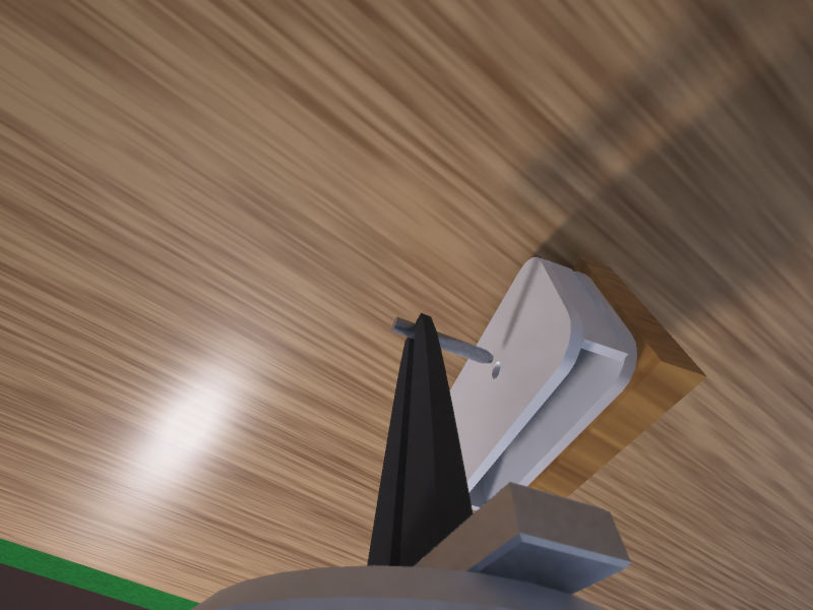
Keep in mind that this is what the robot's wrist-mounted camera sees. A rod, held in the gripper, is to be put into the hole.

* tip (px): (491, 359)
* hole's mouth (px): (496, 370)
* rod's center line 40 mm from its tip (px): (395, 324)
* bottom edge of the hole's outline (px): (493, 378)
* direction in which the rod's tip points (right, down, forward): [0.92, 0.35, 0.19]
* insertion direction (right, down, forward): [0.95, 0.31, 0.09]
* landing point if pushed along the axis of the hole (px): (497, 361)
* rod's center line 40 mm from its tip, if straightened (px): (393, 327)
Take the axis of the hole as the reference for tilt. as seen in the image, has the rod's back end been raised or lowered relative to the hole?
it's been raised.
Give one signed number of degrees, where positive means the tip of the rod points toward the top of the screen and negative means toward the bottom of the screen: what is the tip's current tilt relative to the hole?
-2
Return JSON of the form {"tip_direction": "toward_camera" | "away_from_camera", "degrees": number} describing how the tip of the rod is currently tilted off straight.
{"tip_direction": "away_from_camera", "degrees": 6}
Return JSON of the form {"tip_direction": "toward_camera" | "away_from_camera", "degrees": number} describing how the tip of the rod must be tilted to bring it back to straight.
{"tip_direction": "toward_camera", "degrees": 6}
